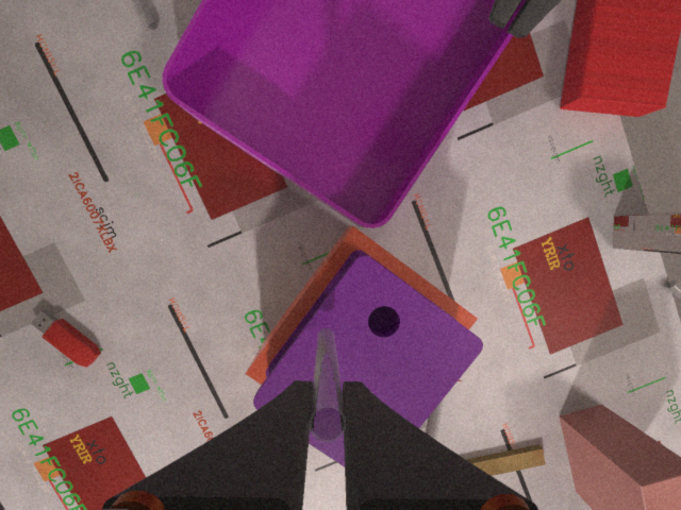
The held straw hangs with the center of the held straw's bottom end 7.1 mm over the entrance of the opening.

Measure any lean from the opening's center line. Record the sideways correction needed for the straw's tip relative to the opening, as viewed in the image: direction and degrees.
Right, 3°
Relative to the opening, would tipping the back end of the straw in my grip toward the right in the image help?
No
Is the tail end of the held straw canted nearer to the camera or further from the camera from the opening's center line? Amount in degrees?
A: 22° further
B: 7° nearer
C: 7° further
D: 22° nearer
B
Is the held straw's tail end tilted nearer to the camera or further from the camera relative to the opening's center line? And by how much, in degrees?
nearer, 7°
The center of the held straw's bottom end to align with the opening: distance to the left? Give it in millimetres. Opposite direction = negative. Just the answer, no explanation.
-26.7
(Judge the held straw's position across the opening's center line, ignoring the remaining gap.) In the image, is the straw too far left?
Yes
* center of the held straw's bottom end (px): (326, 336)
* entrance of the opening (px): (384, 321)
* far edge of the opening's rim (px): (387, 336)
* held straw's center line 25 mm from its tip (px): (326, 350)
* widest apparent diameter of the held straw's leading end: 17 px
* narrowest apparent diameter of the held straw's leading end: 16 px
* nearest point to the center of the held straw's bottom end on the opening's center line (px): (386, 326)
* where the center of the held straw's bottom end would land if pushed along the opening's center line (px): (326, 331)
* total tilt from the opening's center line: 7°
